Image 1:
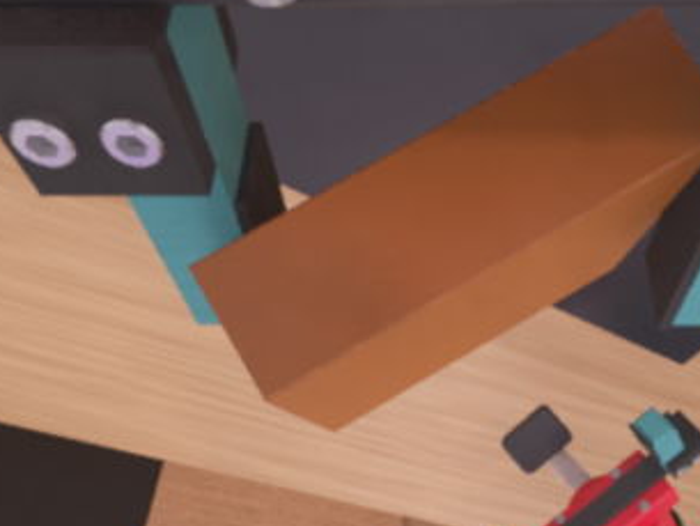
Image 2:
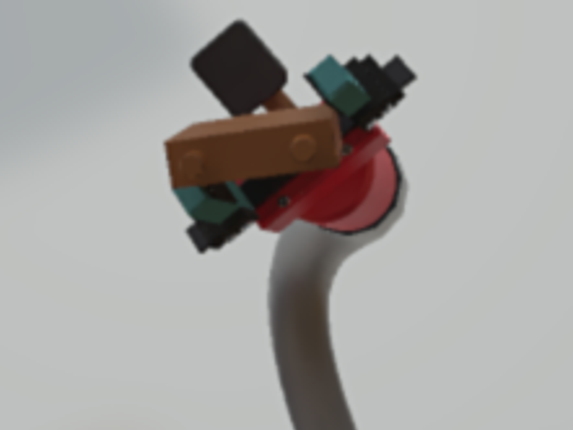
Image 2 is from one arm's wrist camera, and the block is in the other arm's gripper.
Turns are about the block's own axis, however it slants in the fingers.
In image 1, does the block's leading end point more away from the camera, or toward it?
away
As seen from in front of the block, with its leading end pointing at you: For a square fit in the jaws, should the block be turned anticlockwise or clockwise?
anticlockwise
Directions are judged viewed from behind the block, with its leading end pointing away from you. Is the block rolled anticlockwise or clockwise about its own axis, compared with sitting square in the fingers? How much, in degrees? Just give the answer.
31 degrees anticlockwise
